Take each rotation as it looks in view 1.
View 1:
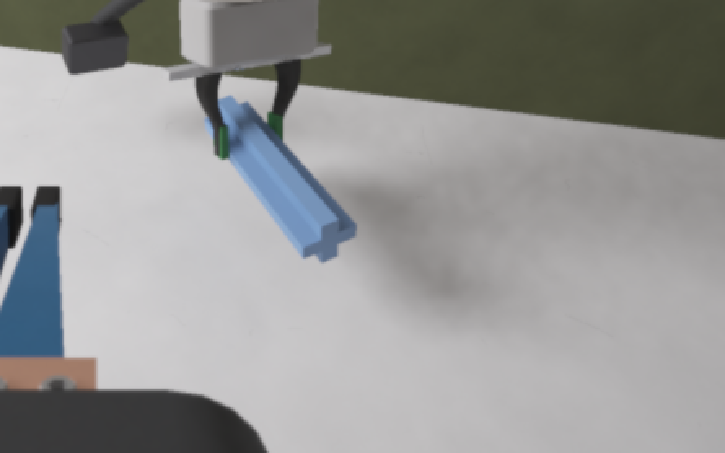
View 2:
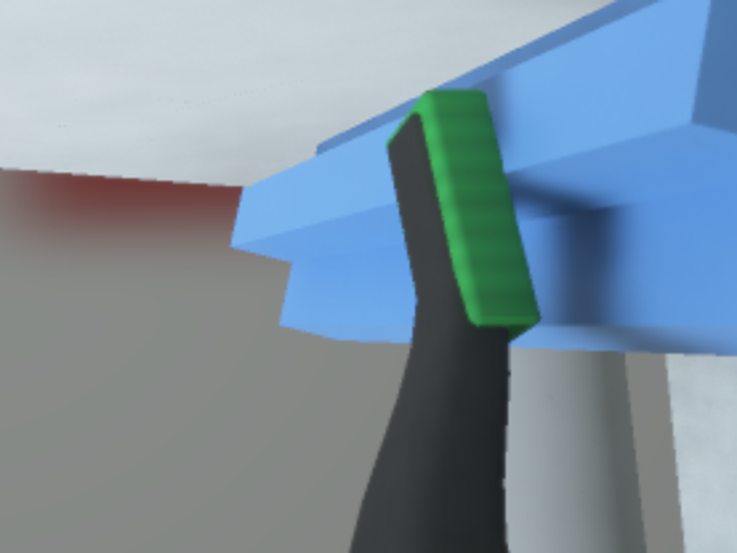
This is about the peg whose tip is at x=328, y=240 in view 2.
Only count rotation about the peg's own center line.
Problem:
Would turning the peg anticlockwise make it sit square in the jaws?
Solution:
no
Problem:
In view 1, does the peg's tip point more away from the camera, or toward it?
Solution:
toward
